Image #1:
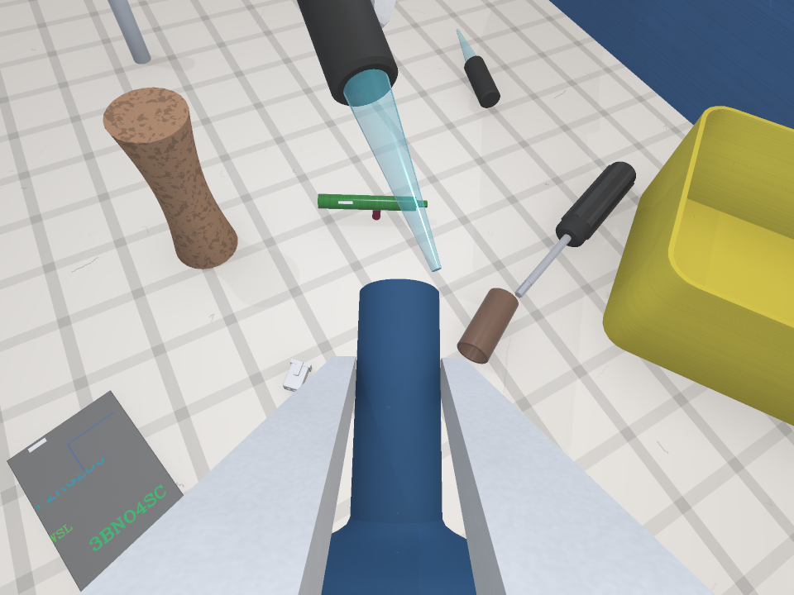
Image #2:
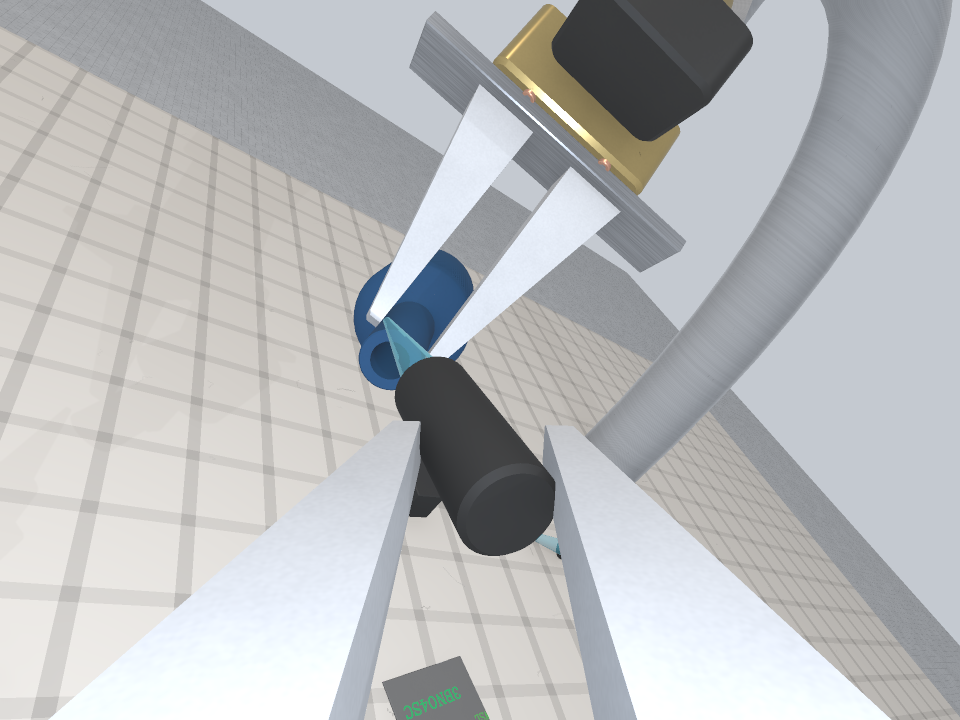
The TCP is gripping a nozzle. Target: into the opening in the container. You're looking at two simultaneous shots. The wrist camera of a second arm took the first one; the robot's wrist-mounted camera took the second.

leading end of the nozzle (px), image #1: (436, 269)
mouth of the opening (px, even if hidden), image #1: (399, 292)
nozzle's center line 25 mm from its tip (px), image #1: (395, 161)
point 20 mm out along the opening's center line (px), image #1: (400, 210)
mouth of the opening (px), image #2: (390, 360)
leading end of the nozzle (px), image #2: (387, 320)
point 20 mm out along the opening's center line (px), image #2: (377, 382)
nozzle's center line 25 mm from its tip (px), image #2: (409, 355)
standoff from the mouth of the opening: 1.9 mm
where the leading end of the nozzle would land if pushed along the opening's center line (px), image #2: (388, 319)
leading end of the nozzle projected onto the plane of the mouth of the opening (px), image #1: (436, 278)
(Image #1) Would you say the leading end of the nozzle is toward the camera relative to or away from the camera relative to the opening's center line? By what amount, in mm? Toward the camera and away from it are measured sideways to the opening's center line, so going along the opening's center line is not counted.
toward, 8.4 mm
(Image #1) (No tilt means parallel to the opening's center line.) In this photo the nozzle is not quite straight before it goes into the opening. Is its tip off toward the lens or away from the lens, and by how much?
Away from the lens, 8°
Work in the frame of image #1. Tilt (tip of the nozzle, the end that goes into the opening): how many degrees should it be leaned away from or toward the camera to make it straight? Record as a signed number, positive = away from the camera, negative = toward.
-8°
